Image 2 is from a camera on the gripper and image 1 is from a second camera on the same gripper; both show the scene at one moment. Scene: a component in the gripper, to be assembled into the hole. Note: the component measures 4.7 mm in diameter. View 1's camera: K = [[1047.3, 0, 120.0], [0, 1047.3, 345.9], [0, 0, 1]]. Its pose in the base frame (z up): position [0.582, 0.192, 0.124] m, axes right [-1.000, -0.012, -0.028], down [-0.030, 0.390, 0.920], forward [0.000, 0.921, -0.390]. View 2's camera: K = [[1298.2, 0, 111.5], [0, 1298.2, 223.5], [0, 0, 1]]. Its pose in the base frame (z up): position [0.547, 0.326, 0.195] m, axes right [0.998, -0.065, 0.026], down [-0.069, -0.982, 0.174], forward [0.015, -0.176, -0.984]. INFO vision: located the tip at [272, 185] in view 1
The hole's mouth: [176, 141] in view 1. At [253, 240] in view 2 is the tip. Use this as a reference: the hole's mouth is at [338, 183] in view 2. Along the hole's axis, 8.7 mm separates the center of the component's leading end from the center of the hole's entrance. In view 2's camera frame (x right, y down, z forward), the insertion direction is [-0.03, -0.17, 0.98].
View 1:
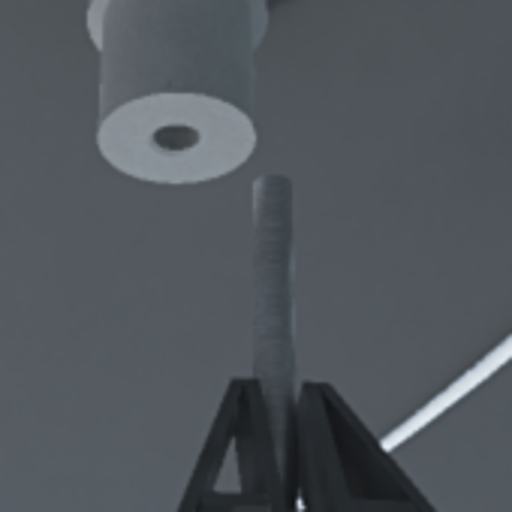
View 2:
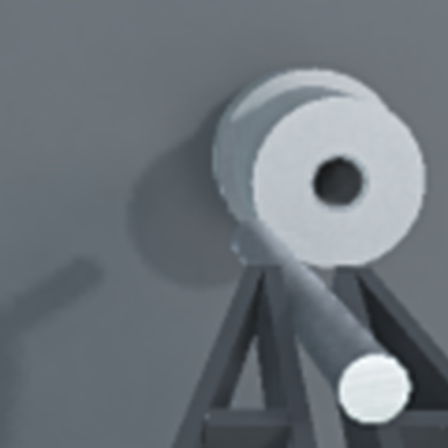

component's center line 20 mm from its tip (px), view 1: [274, 339]
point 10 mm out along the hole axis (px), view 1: [175, 210]
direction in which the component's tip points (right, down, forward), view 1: [0.05, -0.92, 0.39]
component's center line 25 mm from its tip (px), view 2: [295, 292]
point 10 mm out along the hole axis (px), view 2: [357, 196]
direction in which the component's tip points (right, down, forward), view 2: [-0.04, -0.18, 0.98]
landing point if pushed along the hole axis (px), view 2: [243, 226]
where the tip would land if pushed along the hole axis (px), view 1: [270, 124]
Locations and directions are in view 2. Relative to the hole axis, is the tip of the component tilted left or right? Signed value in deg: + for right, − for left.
-1
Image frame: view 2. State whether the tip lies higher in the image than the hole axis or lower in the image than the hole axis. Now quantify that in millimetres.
4.9 mm lower
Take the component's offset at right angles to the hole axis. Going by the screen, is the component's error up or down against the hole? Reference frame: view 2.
The error is down on the screen.
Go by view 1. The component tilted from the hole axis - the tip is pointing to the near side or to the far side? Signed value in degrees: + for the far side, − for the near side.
0
